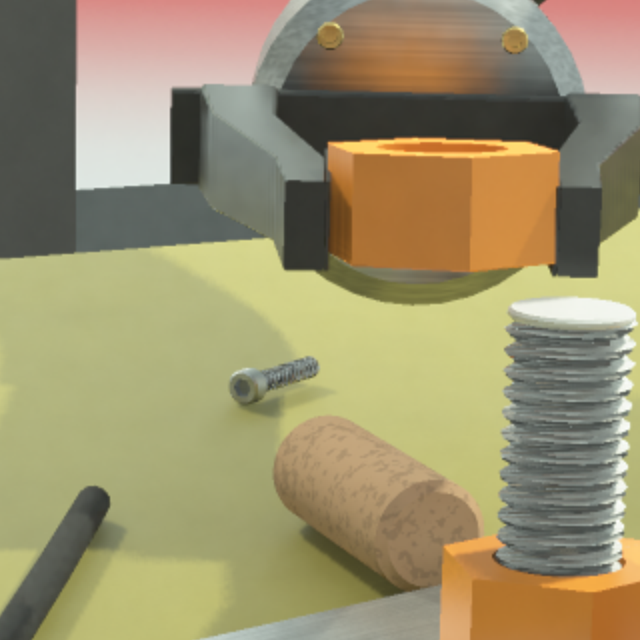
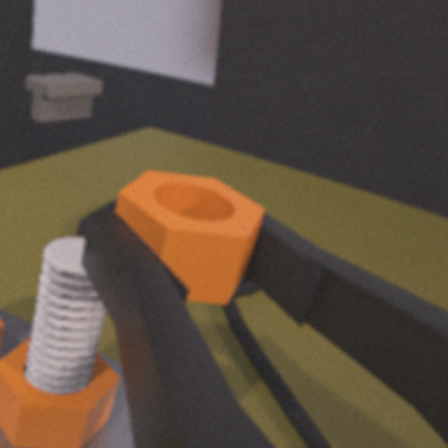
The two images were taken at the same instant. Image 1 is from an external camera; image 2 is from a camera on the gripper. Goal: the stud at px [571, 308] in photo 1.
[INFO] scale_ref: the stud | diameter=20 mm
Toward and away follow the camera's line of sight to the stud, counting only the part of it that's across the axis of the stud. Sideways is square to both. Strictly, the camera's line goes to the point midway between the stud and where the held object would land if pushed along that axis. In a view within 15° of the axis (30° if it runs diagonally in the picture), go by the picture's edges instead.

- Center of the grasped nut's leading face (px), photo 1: [439, 258]
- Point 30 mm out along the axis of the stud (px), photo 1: [582, 106]
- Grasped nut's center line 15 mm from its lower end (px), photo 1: [442, 160]
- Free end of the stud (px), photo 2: [81, 252]
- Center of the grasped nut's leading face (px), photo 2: [177, 264]
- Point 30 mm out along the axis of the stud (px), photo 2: [97, 141]
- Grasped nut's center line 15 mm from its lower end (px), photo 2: [192, 208]
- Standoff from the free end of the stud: 4.1 mm
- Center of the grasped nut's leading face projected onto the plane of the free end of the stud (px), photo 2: [174, 279]
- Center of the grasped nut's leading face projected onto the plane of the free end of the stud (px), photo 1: [438, 284]
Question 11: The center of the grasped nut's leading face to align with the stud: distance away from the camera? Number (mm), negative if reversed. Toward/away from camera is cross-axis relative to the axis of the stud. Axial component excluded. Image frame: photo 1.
-15.7
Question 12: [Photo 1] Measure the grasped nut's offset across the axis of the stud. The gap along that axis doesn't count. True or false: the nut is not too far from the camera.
False
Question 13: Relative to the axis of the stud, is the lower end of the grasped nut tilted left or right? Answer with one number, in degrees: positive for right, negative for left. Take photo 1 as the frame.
1
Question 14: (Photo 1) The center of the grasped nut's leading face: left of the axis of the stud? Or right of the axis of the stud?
Left
